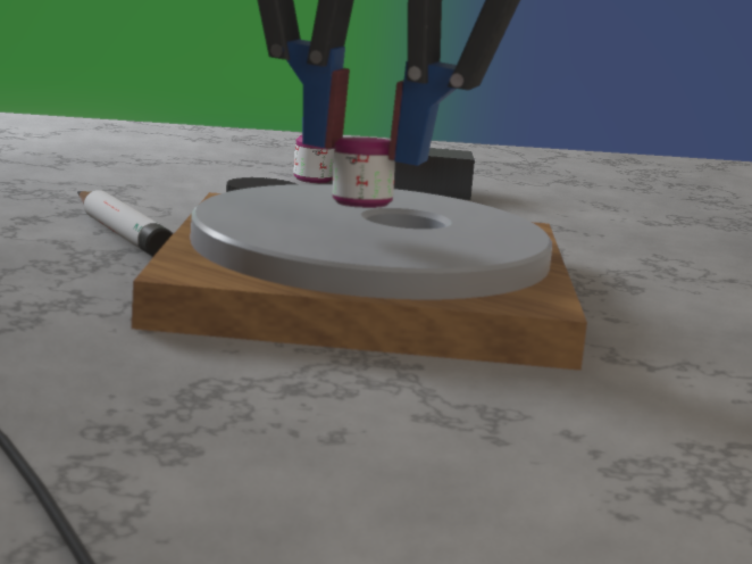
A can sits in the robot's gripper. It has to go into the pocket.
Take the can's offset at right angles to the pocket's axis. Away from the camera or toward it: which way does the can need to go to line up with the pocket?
away

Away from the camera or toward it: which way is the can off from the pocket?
toward

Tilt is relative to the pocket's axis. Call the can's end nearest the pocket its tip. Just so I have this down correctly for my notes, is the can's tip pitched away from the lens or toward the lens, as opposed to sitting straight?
Toward

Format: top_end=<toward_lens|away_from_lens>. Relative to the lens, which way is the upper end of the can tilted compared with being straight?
top_end=away_from_lens

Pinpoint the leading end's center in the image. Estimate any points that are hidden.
(362, 204)

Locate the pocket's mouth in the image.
(406, 218)

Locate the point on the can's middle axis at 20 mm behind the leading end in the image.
(364, 148)

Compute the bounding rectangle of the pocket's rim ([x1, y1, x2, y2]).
[366, 209, 446, 227]

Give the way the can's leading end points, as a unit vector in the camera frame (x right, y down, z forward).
[-0.05, 0.98, 0.17]

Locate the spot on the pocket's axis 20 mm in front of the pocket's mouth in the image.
(411, 167)

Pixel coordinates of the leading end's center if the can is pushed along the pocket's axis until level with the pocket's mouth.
(359, 236)

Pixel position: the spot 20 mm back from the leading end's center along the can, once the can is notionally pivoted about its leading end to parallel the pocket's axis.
(366, 149)
